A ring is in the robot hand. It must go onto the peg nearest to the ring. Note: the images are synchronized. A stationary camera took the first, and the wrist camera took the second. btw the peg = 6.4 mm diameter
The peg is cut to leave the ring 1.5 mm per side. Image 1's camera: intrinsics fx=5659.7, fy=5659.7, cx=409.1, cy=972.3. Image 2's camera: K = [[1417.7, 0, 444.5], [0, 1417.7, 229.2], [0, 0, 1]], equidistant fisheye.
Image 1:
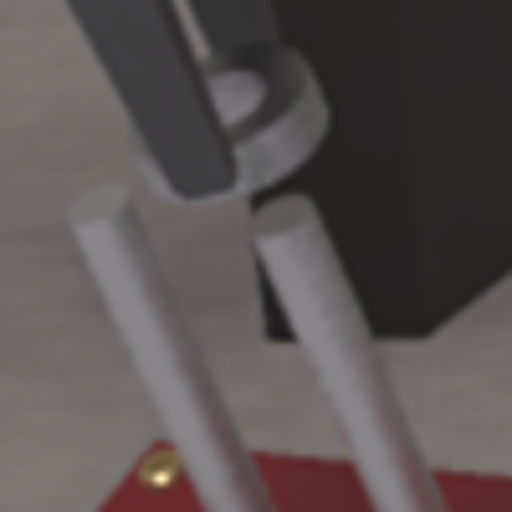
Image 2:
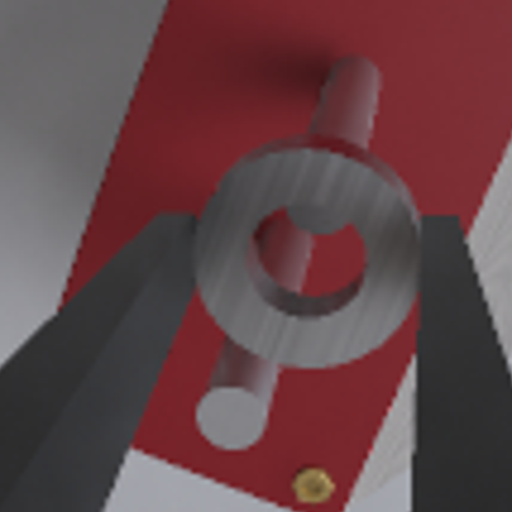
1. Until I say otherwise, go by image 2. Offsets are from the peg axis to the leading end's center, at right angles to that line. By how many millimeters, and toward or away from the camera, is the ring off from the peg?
1.1 mm away from the camera.

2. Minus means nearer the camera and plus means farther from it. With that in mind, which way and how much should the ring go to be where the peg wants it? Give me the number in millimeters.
-1.1 mm
